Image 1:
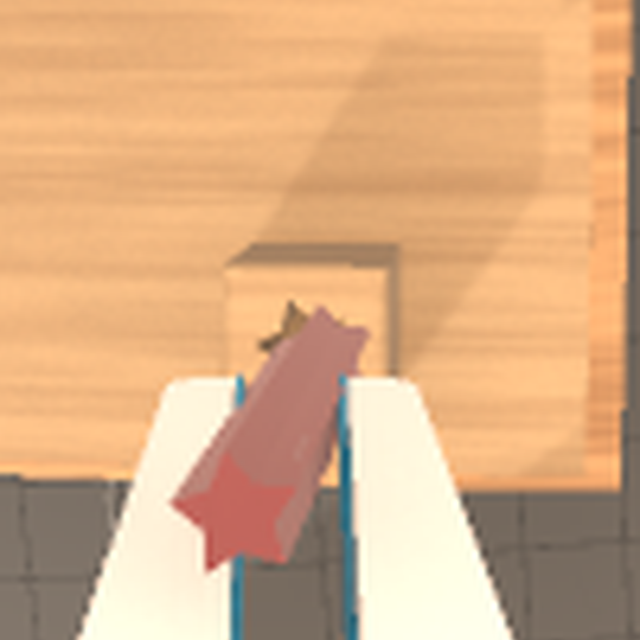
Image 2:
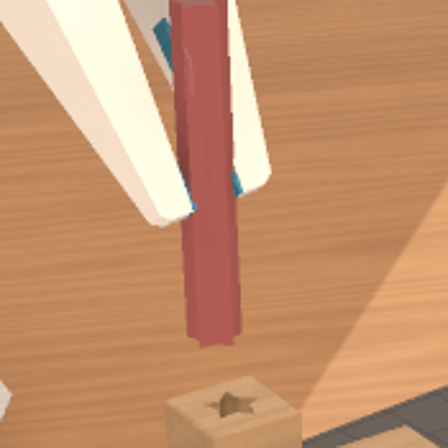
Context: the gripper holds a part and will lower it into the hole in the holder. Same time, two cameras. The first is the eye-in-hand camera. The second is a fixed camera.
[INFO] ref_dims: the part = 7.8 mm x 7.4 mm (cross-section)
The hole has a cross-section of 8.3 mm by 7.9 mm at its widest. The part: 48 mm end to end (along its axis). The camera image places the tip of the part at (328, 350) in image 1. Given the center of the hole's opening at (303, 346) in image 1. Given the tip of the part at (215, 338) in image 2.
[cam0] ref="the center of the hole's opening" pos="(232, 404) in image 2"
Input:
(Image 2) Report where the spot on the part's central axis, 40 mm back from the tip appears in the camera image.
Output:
(201, 61)

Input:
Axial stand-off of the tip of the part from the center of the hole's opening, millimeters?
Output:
12 mm

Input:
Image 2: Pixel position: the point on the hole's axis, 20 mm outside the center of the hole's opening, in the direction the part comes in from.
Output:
(227, 277)

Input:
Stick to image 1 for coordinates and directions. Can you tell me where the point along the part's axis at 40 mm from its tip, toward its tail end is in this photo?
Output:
(256, 479)

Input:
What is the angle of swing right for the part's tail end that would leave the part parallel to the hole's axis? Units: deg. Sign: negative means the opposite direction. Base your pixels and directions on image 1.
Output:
1

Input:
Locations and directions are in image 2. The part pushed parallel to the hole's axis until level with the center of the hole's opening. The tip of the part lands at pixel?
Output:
(218, 414)

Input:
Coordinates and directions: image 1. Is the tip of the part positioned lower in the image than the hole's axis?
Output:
no

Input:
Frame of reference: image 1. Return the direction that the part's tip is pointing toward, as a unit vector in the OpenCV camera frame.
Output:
[0.14, -0.14, 0.98]

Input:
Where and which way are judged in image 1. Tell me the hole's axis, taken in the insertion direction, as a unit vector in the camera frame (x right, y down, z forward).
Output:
[0.12, -0.08, 0.99]

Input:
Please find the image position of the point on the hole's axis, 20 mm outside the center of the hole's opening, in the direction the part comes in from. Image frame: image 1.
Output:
(277, 383)

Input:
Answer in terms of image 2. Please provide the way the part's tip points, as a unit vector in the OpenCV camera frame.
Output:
[0.05, 0.93, 0.36]

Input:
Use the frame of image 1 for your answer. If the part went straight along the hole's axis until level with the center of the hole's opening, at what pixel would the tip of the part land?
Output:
(340, 330)

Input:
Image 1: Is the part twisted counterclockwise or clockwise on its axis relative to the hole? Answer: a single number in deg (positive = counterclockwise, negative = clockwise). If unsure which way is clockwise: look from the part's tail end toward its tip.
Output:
-9

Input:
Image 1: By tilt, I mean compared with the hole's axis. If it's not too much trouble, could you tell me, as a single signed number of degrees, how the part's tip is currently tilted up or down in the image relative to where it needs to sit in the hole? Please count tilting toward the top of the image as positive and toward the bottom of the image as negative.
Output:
+3°

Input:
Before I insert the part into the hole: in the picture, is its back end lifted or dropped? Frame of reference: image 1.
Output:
Dropped

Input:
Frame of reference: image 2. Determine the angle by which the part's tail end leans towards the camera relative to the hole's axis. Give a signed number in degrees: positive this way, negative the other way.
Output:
-4
